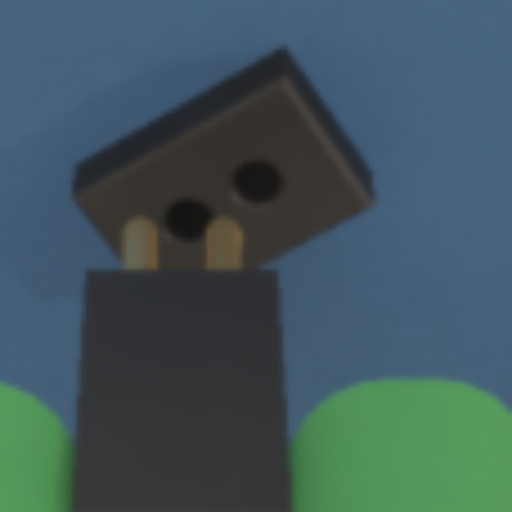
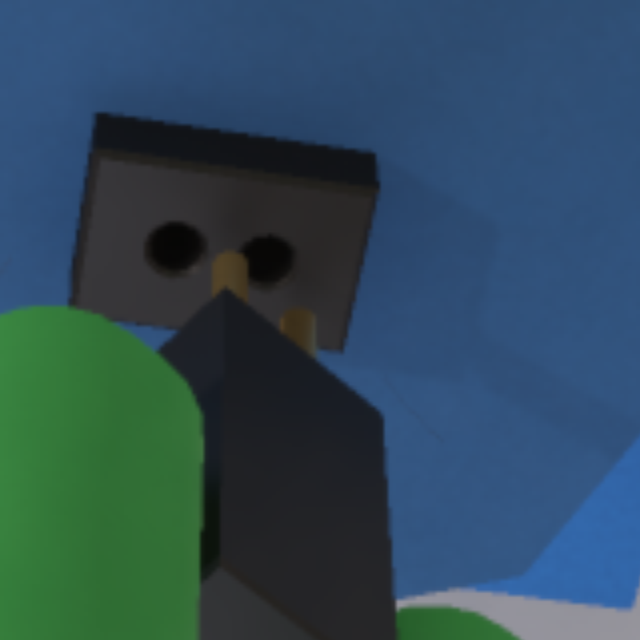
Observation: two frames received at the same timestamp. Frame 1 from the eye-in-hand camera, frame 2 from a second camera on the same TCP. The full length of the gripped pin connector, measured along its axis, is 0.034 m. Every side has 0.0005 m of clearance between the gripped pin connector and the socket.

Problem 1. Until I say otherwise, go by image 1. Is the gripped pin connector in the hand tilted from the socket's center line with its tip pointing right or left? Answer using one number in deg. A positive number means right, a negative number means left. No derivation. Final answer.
-1

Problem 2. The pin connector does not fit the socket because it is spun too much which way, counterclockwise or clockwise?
clockwise

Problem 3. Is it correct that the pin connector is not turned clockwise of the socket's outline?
No
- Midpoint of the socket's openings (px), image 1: (222, 204)
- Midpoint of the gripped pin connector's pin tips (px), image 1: (181, 231)
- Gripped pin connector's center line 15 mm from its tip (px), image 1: (181, 364)
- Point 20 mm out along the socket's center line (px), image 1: (218, 381)
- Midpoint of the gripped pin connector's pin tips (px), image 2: (264, 295)
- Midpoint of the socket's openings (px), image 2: (221, 256)
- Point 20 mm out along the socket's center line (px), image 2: (225, 460)
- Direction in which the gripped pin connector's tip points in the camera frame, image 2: [0.00, -0.56, 0.83]
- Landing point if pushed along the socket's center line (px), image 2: (263, 274)
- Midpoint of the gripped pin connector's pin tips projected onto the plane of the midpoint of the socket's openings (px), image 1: (182, 213)
